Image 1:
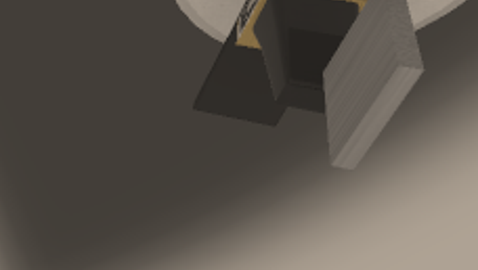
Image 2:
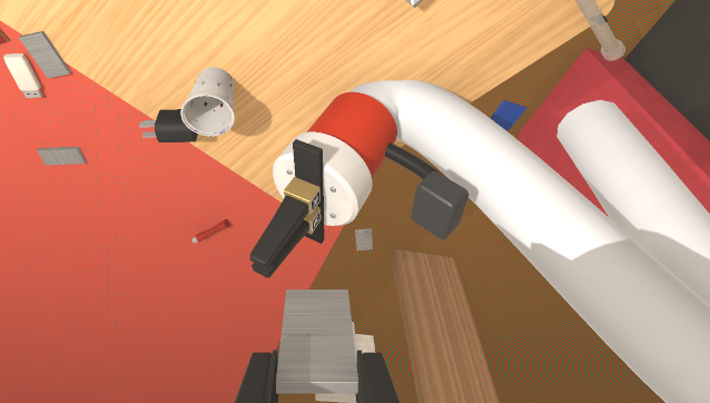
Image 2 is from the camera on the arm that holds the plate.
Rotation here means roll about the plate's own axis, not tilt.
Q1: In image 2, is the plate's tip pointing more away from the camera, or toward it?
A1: away
